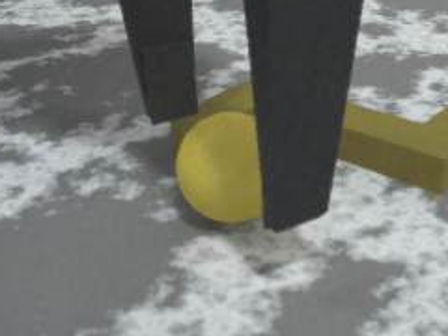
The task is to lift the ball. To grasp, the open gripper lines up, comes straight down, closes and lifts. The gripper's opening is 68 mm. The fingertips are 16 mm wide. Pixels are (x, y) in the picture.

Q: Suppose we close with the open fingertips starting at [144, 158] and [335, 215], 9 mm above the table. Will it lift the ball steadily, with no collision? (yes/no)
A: yes
